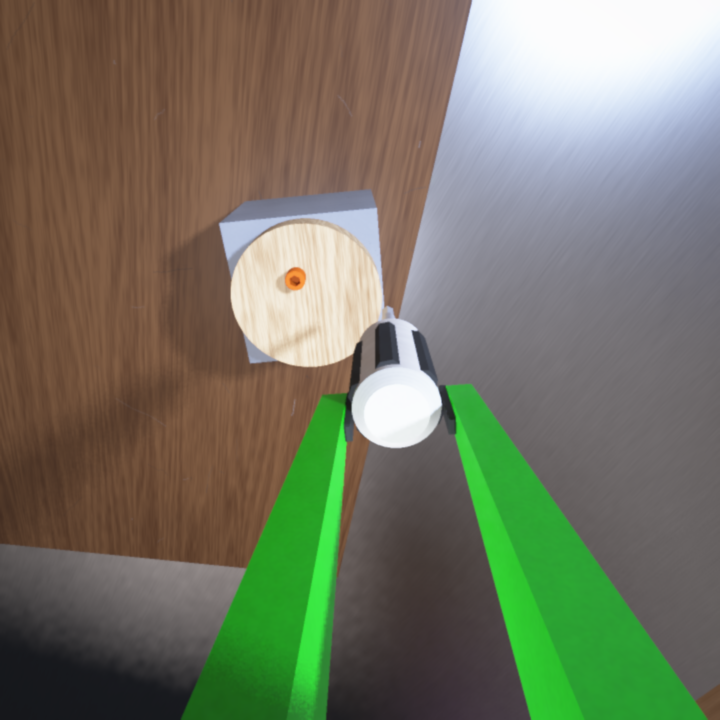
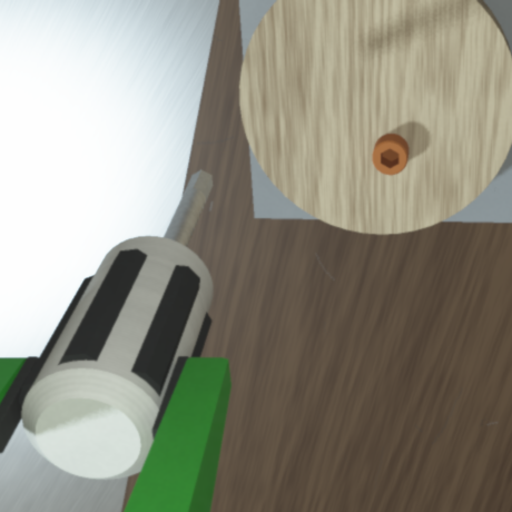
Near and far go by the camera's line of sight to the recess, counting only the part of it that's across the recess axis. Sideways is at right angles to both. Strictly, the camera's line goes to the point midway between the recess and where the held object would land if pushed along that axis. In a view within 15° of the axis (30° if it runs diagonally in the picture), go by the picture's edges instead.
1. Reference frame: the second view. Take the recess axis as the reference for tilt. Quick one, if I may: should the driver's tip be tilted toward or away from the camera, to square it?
Away

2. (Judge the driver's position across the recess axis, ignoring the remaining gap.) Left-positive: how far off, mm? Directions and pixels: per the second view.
39 mm

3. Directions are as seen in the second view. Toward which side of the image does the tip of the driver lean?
Left

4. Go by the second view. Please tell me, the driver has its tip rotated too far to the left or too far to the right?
Too far to the left.
